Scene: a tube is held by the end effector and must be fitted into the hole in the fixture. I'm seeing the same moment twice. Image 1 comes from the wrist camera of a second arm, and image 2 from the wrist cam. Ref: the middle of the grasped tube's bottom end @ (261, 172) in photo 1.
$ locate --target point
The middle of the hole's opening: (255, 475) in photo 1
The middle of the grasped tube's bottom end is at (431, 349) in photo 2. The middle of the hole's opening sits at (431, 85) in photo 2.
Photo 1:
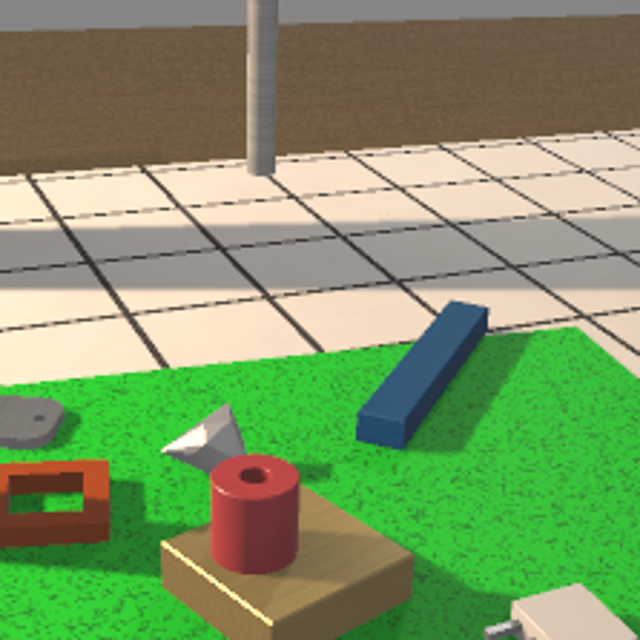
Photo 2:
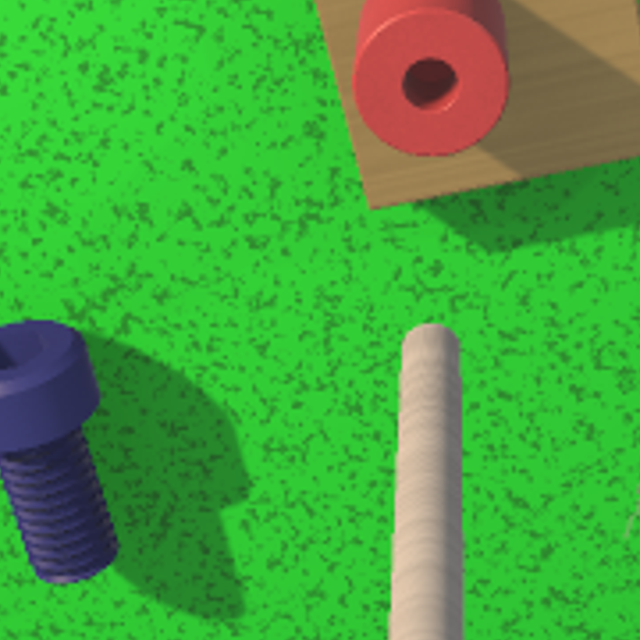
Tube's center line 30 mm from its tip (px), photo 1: (262, 32)
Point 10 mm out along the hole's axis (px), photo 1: (255, 440)
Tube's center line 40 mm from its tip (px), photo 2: (427, 572)
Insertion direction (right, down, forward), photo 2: [0.02, -0.49, 0.87]
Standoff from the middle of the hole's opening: 77 mm
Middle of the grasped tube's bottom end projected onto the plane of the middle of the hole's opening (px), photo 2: (435, 83)
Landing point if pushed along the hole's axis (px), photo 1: (257, 474)

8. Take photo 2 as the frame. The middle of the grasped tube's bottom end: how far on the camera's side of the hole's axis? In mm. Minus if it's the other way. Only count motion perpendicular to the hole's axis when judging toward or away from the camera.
0

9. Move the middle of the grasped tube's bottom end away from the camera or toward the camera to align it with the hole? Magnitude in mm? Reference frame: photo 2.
0 mm

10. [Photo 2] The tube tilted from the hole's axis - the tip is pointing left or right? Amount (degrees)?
0°
